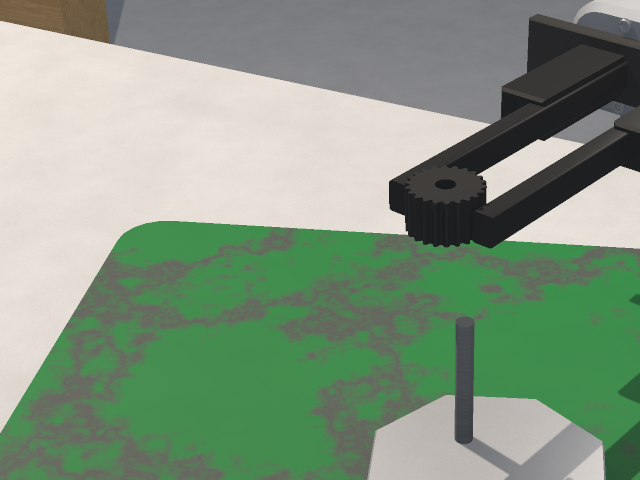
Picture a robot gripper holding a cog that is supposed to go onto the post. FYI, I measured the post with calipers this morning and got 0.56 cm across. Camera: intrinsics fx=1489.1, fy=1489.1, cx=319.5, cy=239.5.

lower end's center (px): [445, 227]
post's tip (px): [465, 321]
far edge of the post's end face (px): [464, 316]
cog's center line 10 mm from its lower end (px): [445, 196]
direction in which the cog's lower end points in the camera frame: [0.04, 0.87, 0.50]
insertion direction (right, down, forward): [0.04, 0.87, 0.50]
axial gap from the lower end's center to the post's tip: 29.6 mm
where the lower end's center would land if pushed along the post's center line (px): [445, 315]
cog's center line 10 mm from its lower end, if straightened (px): [445, 196]

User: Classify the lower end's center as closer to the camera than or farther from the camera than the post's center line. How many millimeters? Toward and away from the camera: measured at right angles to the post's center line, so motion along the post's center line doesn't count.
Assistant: farther, 3.2 mm

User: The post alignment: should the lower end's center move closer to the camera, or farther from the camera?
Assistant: closer

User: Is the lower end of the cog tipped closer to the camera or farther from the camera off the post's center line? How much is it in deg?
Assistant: 0 degrees

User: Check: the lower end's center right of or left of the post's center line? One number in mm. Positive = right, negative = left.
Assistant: -5.8

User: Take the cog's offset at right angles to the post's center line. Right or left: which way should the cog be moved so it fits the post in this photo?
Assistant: right
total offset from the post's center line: 6.6 mm
